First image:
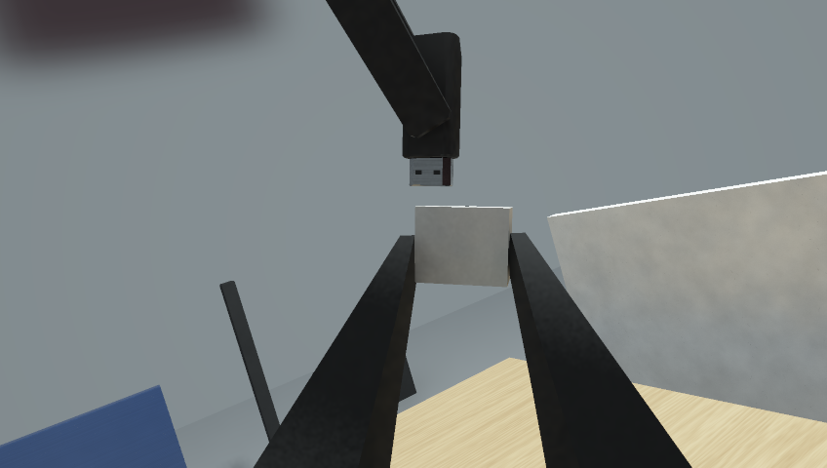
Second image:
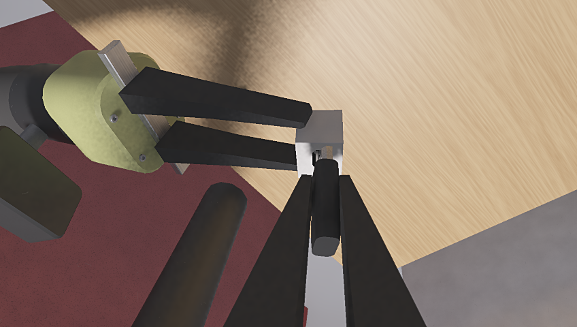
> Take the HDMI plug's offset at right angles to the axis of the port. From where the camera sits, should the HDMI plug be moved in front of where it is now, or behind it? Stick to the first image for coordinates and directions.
in front
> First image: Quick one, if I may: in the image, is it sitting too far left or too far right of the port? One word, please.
left
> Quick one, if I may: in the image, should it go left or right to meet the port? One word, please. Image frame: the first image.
right
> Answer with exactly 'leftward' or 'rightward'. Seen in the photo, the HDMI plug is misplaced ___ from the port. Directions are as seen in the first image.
leftward
